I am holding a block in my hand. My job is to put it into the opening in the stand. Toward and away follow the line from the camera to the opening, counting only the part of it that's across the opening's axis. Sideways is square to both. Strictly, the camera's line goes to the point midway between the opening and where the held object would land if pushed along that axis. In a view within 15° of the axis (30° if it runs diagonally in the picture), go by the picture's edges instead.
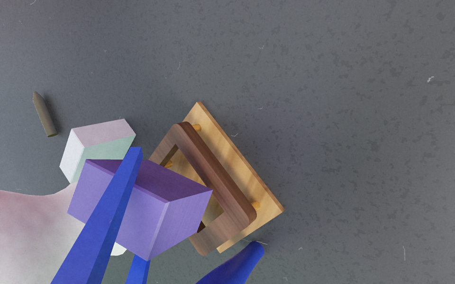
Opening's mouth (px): (186,189)
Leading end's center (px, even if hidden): (172,194)
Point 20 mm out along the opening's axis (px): (160,203)
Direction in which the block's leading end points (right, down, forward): [0.30, 0.06, 0.95]
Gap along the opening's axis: 10 mm
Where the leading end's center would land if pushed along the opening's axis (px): (185,187)
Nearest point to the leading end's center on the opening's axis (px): (173,196)
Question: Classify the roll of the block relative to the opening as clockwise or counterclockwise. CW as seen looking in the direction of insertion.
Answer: Counterclockwise
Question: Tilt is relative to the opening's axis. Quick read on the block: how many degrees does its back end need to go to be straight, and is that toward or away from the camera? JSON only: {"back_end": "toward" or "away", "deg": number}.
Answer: {"back_end": "away", "deg": 24}
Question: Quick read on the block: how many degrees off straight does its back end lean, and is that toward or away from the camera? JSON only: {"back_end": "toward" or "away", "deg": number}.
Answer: {"back_end": "toward", "deg": 24}
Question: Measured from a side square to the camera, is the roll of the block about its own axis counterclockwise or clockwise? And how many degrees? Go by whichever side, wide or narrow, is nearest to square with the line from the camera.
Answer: 36° clockwise
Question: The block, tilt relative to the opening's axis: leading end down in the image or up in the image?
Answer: Down
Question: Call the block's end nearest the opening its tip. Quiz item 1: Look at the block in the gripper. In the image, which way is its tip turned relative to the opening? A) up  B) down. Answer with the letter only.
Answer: B
